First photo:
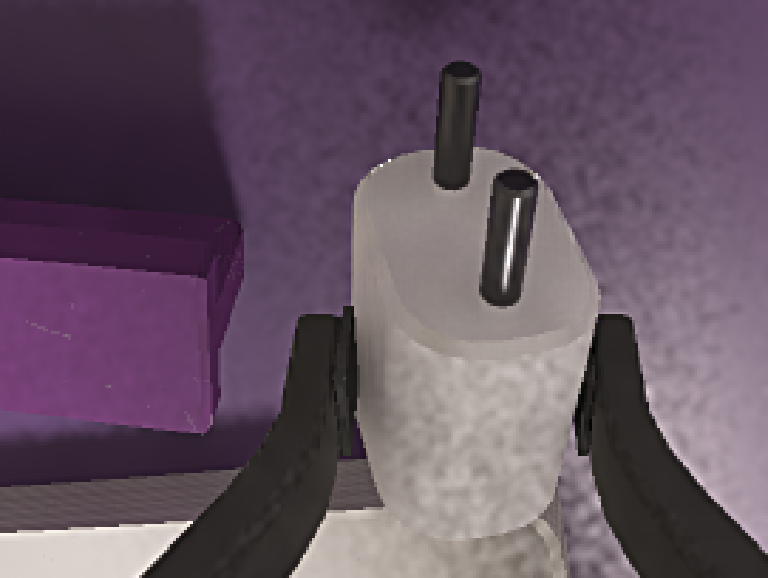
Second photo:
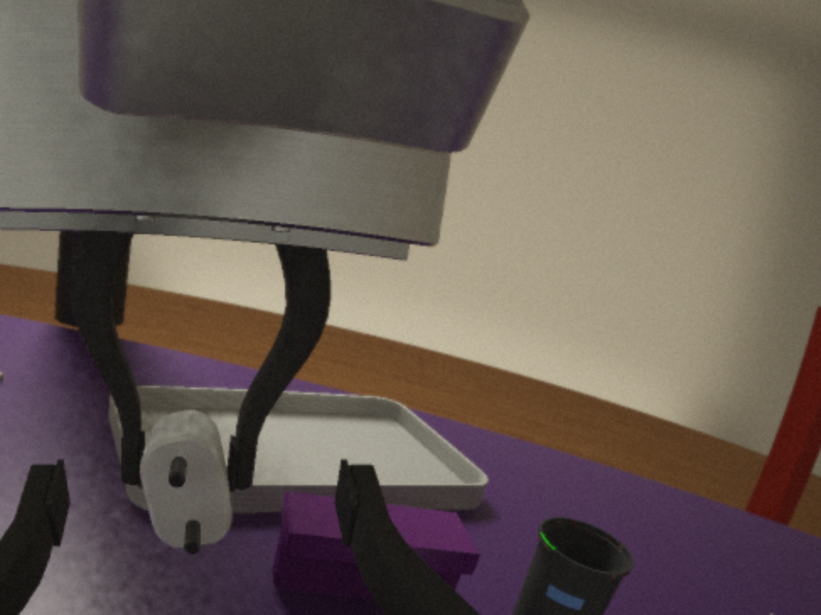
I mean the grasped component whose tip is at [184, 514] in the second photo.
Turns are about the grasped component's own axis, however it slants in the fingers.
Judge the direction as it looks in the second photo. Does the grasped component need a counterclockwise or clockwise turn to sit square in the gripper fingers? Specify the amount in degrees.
clockwise, 16 degrees
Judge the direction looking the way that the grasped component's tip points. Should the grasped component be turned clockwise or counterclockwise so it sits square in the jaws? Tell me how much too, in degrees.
counterclockwise, 16 degrees
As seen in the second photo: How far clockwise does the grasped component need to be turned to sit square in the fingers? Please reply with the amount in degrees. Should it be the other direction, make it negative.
16
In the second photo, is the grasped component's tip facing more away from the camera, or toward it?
toward
